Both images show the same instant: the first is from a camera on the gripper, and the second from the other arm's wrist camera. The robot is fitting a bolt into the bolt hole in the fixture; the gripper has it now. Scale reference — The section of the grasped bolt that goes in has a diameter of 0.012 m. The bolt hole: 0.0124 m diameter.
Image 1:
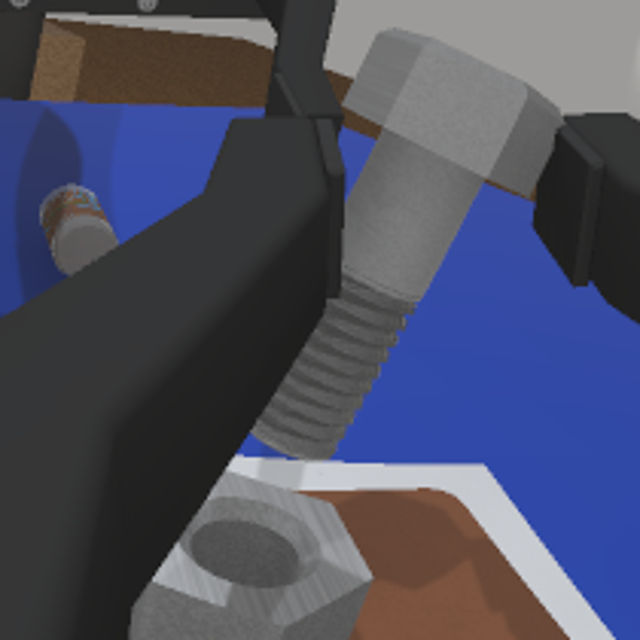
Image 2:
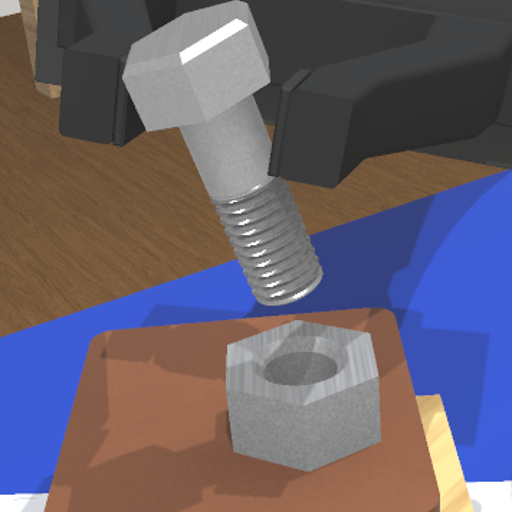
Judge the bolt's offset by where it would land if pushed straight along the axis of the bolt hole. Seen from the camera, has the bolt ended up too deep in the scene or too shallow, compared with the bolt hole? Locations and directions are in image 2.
Too shallow
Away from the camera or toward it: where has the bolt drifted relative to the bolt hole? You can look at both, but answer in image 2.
Toward it
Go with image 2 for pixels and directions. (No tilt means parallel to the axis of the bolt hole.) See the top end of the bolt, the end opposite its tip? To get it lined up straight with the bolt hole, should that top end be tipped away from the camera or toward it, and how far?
Away from the camera, 4 degrees.
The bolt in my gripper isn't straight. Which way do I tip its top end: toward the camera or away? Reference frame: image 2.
Away from the camera.
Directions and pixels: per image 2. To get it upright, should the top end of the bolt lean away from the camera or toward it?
away
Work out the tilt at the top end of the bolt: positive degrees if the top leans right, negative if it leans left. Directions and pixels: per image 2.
-16°
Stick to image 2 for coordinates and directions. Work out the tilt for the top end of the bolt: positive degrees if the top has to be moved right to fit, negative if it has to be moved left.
+16°
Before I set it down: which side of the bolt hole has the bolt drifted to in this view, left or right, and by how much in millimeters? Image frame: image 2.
Left, 0.7 millimeters
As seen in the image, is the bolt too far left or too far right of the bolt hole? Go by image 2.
Too far left
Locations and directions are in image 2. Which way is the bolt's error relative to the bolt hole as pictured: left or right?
Left
